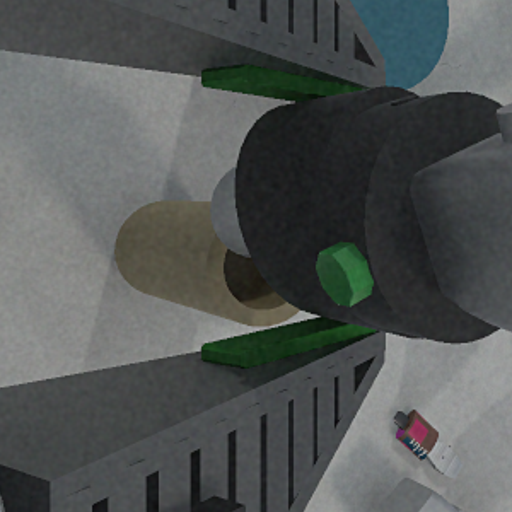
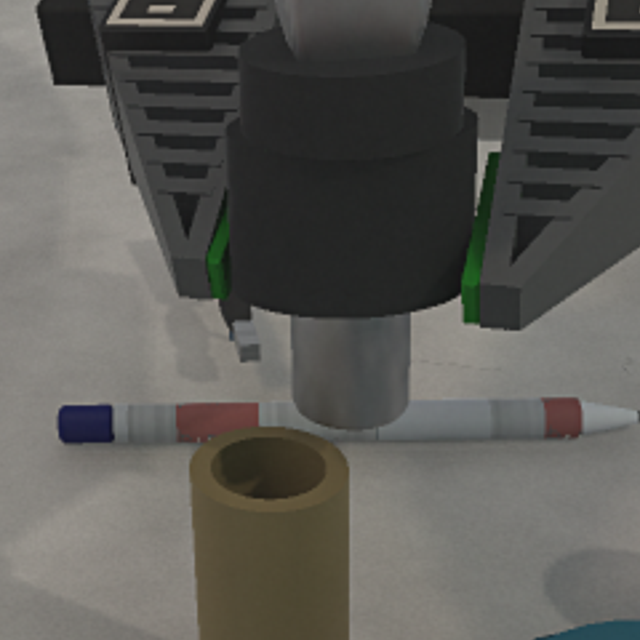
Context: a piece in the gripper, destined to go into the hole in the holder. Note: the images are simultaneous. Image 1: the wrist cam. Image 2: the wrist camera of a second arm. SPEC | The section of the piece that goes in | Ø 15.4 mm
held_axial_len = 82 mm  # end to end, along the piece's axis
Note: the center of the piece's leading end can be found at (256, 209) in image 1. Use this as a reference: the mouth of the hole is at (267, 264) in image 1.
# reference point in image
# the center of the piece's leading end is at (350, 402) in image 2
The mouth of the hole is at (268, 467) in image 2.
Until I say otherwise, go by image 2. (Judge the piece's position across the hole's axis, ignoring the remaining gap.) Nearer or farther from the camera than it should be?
farther

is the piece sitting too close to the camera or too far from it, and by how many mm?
too far from the camera, 3.7 mm

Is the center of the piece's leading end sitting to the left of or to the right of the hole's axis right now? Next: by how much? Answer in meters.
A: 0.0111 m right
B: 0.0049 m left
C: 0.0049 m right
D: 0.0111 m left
A

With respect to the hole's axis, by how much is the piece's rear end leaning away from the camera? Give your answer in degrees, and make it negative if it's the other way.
0

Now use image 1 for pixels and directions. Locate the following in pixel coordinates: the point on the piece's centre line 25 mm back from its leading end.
(341, 212)

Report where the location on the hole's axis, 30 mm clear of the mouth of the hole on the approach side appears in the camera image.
(366, 280)

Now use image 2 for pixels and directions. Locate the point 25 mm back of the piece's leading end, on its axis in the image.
(349, 233)

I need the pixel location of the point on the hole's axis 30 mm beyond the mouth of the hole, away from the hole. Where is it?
(262, 269)

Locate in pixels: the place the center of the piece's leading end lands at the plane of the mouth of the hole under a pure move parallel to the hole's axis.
(350, 454)

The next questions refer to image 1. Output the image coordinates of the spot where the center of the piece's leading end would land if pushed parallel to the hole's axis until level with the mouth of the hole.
(233, 208)
